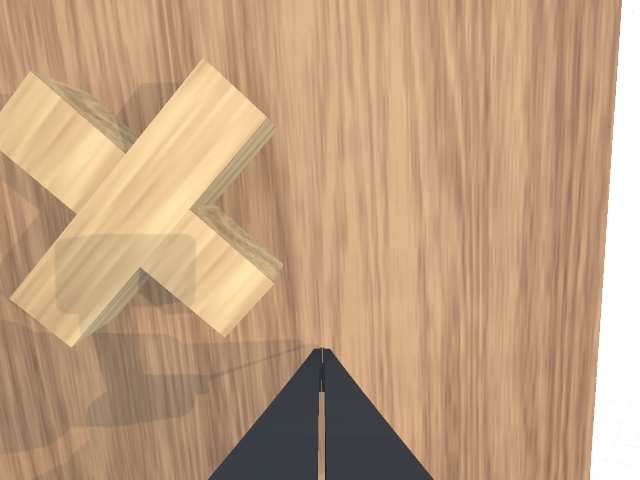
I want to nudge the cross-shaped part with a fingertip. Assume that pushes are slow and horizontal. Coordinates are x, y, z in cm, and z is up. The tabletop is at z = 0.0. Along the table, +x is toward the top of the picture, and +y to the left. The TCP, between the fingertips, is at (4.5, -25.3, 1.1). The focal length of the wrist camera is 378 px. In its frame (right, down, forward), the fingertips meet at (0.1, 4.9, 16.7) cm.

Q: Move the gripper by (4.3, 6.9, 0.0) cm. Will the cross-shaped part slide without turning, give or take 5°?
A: No.

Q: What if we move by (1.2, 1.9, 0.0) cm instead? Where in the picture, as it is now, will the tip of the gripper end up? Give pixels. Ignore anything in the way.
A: (278, 325)
